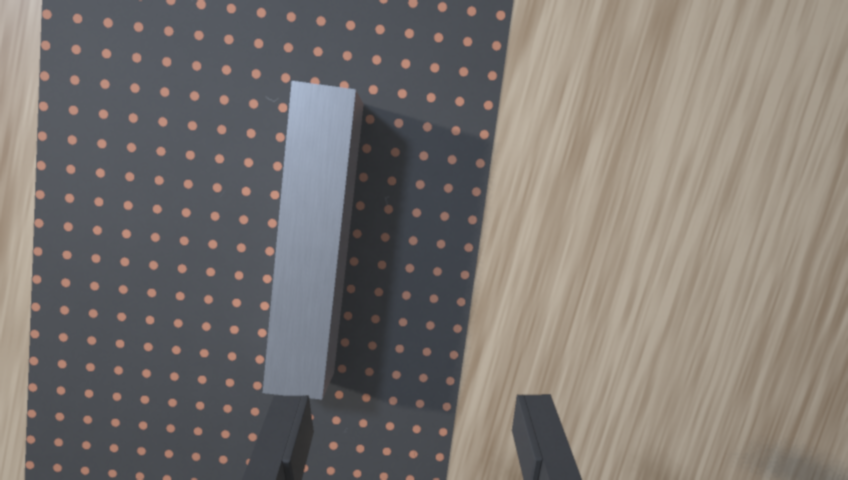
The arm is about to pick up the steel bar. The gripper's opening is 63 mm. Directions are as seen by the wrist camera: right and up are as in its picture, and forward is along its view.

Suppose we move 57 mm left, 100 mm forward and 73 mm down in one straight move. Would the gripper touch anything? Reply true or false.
false

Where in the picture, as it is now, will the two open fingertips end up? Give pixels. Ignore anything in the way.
(253, 474) and (370, 473)
